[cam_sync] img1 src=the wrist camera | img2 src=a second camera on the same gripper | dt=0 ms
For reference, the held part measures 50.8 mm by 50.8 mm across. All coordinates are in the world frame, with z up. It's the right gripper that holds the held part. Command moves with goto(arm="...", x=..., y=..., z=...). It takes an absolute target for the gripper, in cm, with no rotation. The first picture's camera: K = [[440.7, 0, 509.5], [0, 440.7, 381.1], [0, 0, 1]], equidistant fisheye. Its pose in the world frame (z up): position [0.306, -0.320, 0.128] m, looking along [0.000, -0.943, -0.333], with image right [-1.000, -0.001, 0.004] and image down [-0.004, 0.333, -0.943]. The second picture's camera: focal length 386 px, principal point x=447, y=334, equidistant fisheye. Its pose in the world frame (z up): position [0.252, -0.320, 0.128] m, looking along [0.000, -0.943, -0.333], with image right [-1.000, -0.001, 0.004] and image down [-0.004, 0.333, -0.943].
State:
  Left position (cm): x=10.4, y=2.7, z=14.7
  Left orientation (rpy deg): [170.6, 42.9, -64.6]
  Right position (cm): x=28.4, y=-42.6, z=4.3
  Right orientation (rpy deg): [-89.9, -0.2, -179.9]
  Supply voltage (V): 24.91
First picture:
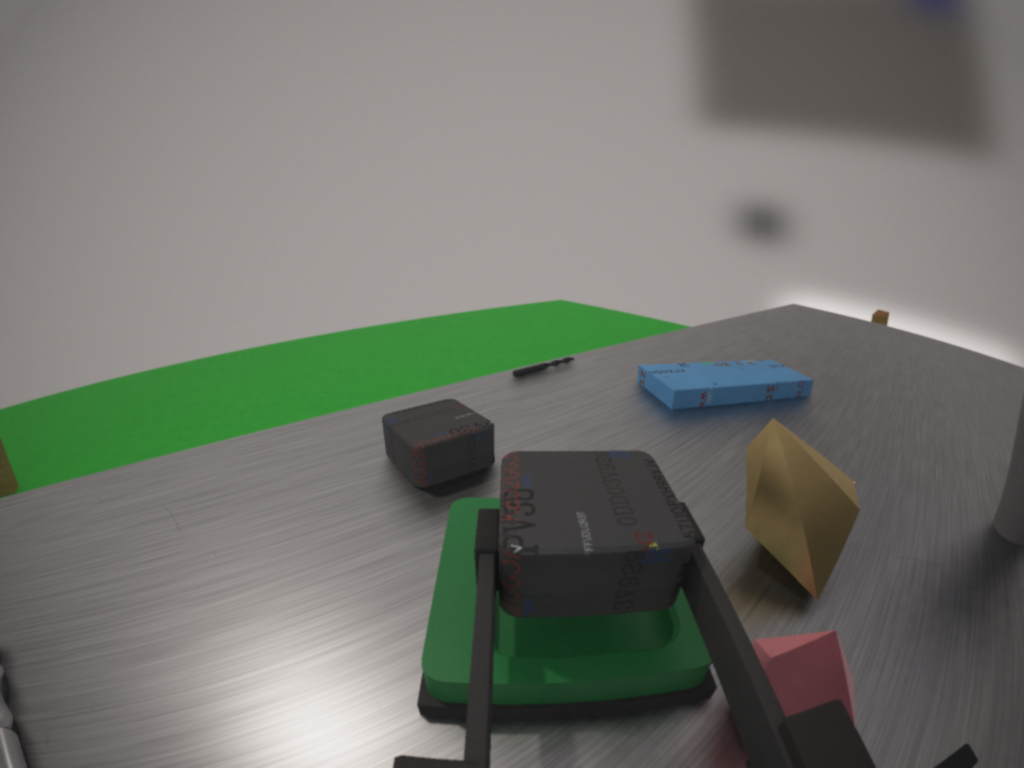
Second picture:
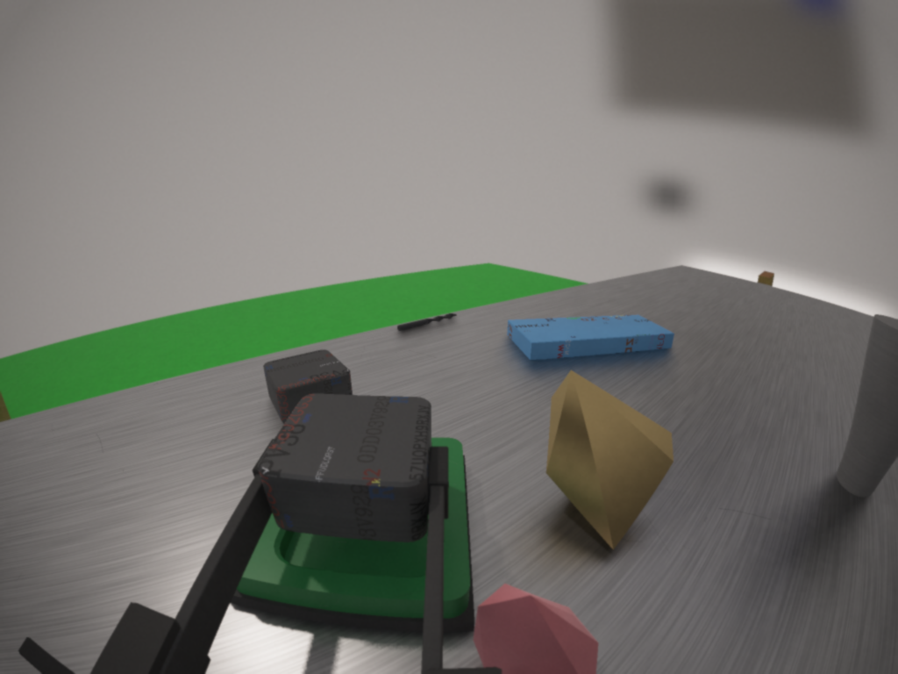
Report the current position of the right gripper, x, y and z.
x=28.4, y=-42.6, z=4.3
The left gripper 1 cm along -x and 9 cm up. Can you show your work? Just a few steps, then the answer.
Now at x=10.4, y=2.7, z=14.7
Move by x=-1.0, y=0.0, z=9.0
x: 10.4 - 1.0 = 9.4
y: 2.7 + 0.0 = 2.7
z: 14.7 + 9.0 = 23.7
=> goto(arm="left", x=9.4, y=2.7, z=23.7)
